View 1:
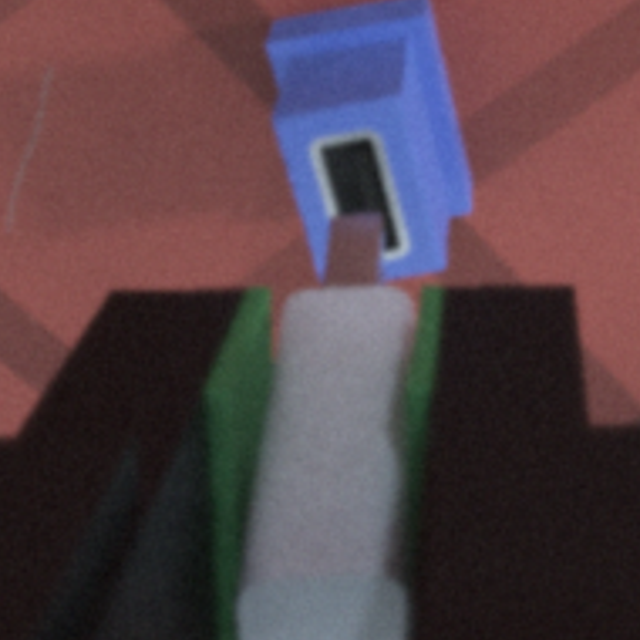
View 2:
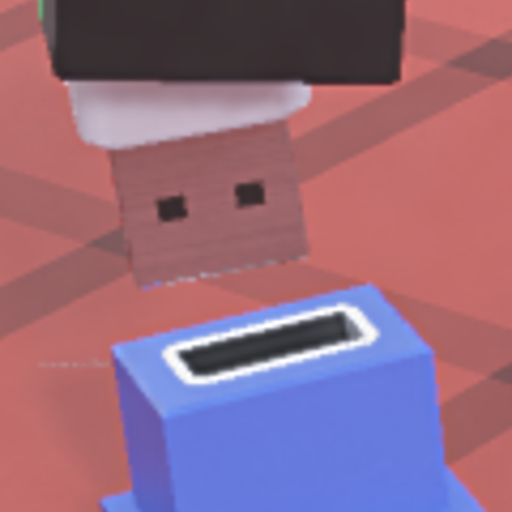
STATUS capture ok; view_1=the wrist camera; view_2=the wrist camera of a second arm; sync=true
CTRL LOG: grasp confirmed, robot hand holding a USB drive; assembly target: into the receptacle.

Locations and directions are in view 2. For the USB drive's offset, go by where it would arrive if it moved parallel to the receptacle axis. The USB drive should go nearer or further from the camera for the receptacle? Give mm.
Further, 1 mm.
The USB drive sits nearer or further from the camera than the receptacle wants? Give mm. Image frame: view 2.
Nearer, 1 mm.
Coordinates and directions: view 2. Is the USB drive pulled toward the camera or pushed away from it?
pulled
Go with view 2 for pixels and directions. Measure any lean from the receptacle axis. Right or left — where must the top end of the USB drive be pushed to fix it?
It must be pushed to the right.
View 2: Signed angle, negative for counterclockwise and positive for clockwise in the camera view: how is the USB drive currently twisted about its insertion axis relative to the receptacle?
11°
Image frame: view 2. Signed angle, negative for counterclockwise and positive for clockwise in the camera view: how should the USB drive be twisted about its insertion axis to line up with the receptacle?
-11°
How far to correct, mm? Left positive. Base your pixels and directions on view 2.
-3 mm
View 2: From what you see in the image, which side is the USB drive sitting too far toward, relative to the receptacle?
The left
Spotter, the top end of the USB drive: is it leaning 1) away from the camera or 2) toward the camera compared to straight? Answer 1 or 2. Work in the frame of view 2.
2
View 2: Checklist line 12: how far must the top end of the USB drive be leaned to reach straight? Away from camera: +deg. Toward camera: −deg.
2°
